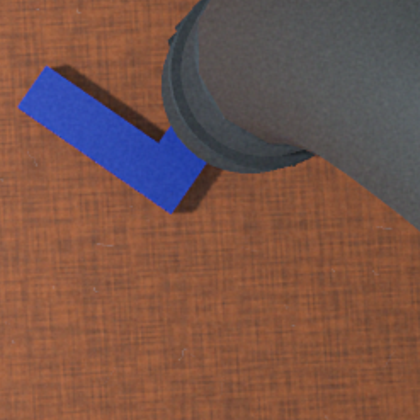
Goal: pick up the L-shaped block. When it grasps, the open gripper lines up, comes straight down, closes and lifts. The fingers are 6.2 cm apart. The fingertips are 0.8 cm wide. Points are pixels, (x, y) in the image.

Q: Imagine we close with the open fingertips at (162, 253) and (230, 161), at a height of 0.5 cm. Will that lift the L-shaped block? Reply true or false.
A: false
